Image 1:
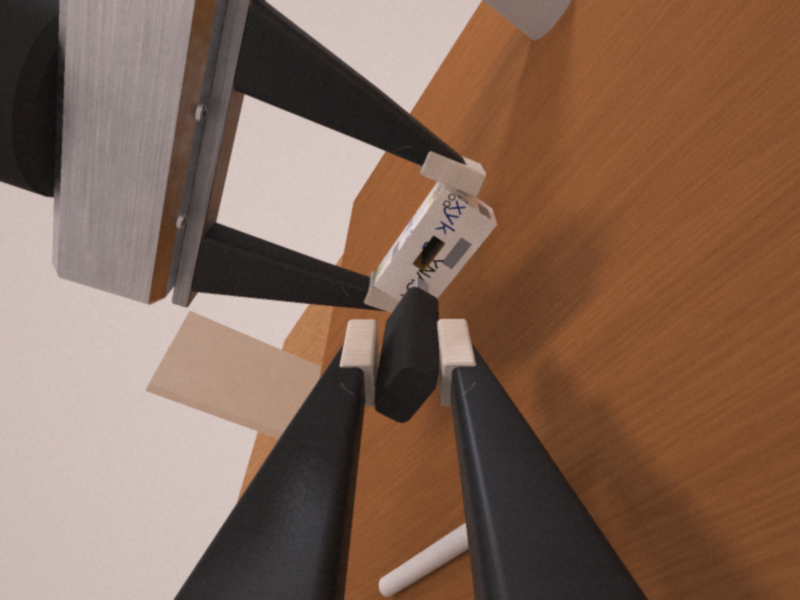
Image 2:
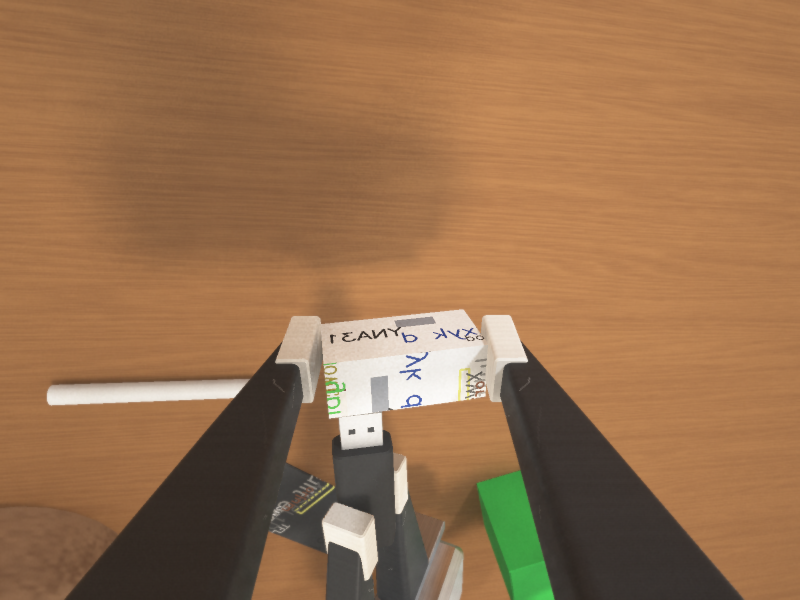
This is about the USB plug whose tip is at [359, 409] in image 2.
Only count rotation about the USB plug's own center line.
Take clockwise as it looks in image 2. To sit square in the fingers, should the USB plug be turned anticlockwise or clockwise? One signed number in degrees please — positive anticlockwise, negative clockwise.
-31.5
